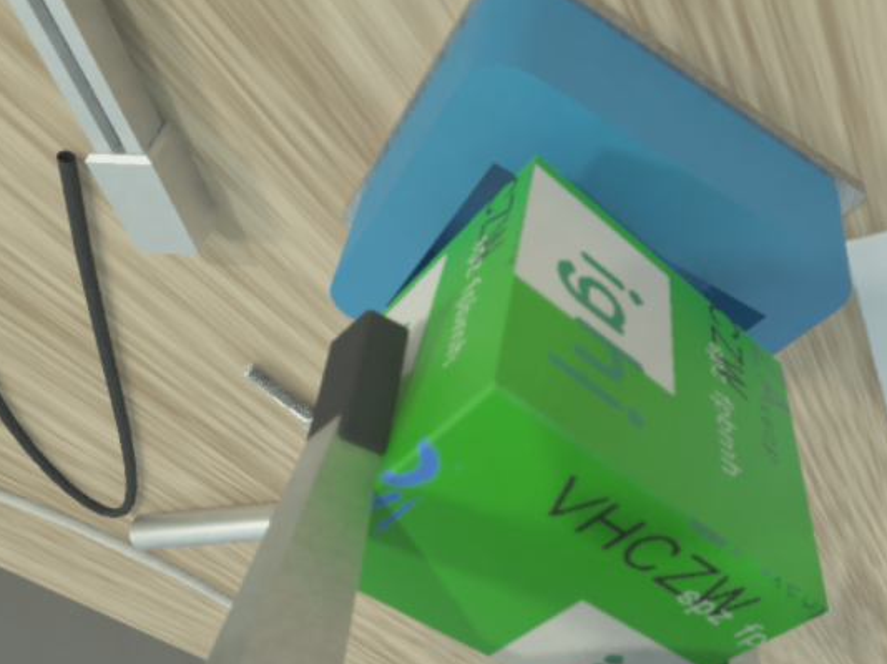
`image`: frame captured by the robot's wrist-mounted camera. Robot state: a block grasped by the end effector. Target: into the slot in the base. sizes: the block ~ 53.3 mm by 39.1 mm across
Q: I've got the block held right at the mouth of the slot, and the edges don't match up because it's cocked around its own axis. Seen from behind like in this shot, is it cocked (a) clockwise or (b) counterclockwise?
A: a

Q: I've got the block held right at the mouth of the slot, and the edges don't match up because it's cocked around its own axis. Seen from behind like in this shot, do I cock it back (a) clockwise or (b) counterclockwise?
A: b

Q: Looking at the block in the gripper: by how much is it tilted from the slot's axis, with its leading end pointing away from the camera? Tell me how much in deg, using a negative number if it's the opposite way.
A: 12

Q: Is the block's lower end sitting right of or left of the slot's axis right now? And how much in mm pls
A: Right, 2.2 mm

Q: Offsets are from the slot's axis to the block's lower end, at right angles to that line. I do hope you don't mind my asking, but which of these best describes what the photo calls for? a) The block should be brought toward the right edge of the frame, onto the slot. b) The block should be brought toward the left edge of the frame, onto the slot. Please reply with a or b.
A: b

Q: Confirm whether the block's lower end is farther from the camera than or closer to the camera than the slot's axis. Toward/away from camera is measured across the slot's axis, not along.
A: Closer

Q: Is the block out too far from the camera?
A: No
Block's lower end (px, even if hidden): (582, 337)
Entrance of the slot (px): (573, 311)
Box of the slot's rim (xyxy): [385, 162, 767, 418]
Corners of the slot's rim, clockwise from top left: (493, 162), (767, 316), (630, 418), (385, 306)
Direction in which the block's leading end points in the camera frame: [0.03, -0.66, 0.75]
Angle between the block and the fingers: 14°
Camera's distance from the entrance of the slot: 15.7 cm

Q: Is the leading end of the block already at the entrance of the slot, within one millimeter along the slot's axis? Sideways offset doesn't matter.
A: No
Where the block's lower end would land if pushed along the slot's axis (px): (589, 276)
